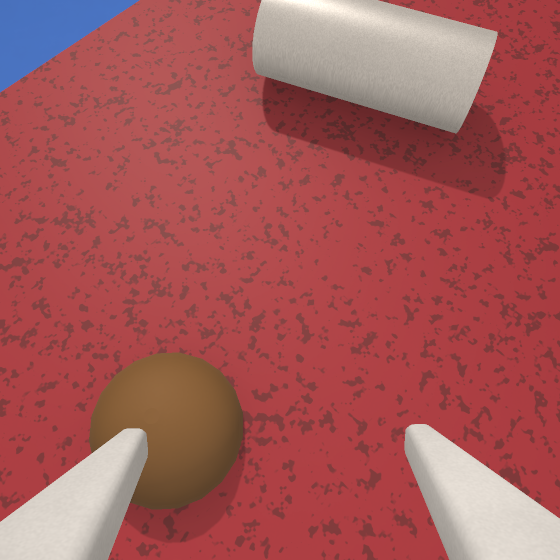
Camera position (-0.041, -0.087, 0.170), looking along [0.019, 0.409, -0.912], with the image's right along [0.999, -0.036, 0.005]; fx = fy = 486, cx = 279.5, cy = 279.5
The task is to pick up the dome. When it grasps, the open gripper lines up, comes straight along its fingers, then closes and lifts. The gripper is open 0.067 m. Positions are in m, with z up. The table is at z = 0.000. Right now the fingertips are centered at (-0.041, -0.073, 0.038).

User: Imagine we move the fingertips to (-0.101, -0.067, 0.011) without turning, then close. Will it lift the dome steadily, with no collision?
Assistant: No
